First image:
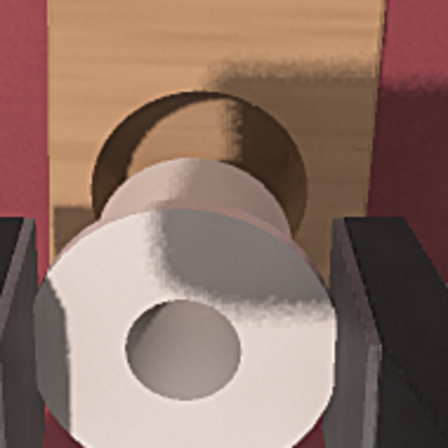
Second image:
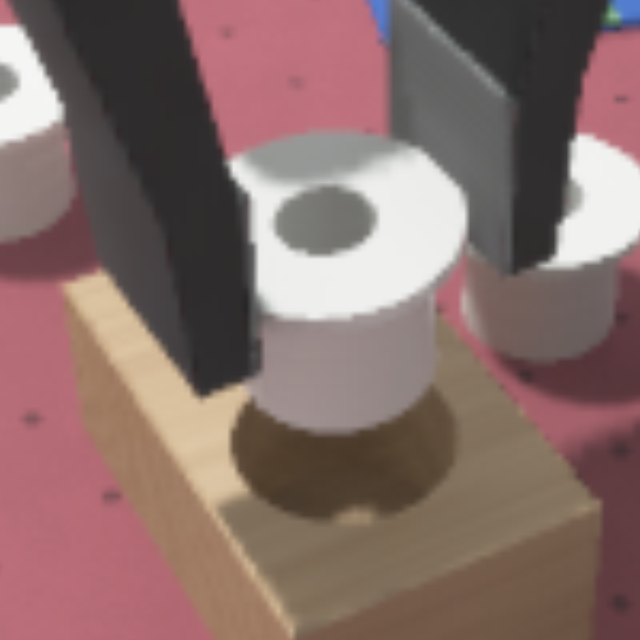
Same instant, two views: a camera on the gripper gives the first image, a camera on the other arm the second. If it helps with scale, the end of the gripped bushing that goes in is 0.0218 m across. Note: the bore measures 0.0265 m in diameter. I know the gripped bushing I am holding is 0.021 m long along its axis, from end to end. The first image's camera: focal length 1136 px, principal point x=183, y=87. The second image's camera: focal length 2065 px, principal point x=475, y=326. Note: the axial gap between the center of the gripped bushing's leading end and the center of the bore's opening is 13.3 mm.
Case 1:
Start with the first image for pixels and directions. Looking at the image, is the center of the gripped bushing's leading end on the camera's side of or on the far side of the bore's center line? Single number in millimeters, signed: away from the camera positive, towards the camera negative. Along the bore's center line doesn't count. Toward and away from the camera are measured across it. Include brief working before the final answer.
The first image: leading end at x=193, y=248, bore at x=199, y=193
The second image: leading end at x=339, y=360, bore at x=345, y=437
Let g be the gap along the axis, d the offset away from the first image's camera, and s the offset to the right in the first image
s ≈ -0.8 mm
In the first image it looks 6.1 mm out along the axis: 0.42 g + 0.91 d + 0.01 s = 6.1
In the second image it looks 8.6 mm out along the axis: 0.7 g - 0.62 d + 0.35 s = 8.6
Solving: g = 13.2 mm, d = 0.6 mm
Answer: 0.6

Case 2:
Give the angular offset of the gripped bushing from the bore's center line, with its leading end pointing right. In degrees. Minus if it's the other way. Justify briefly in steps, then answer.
Leading end at x=193, y=248
20 mm back along its center line: x=183, y=347
If it were straight, that would be at x=195, y=346
The difference has a component of 11.8 px left
At about 10.59 px/mm, that's 11.8 / 10.59 = 1.1 mm
Its rear end leans asin(1.1 / 20) = 3° that way, so its leading end points right
Answer: 3
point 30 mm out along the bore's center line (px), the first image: x=203, y=322
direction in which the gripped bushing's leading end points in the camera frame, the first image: [0.06, -0.33, 0.94]
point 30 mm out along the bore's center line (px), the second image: x=339, y=239
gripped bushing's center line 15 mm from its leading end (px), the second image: x=329, y=260
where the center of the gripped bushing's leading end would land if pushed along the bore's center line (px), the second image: x=341, y=443
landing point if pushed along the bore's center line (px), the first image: x=192, y=197
